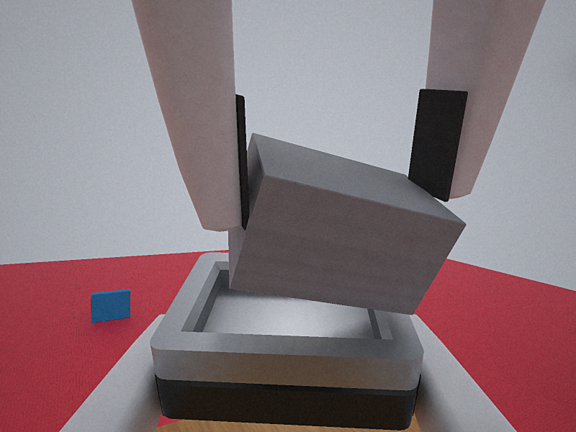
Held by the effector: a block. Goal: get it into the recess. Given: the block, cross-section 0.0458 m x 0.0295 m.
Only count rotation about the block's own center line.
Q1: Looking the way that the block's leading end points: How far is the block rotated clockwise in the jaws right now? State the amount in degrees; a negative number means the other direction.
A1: 11
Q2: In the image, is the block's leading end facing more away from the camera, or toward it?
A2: Away
